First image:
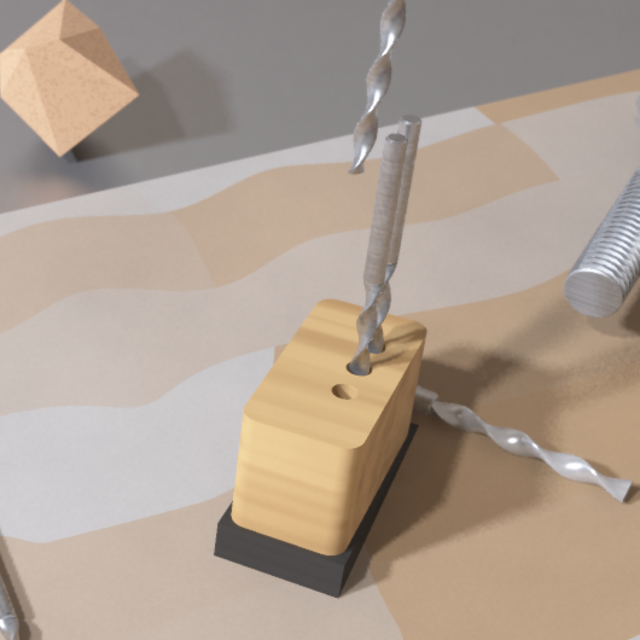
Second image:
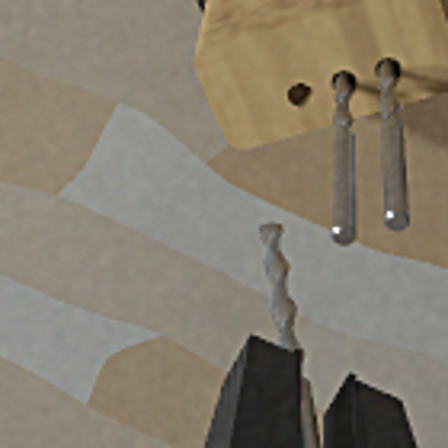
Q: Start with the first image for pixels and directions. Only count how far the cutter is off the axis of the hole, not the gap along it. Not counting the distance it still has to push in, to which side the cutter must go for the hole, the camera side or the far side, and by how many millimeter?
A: To the far side, 1.2 mm.
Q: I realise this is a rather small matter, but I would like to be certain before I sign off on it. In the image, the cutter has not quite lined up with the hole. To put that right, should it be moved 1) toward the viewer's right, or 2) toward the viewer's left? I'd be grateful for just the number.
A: 1
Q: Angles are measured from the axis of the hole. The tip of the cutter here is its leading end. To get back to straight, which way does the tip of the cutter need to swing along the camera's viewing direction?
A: Away from the camera
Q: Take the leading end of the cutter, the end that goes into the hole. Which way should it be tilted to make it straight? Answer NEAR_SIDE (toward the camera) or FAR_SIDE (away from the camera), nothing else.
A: FAR_SIDE
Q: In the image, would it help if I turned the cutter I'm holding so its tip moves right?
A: Yes
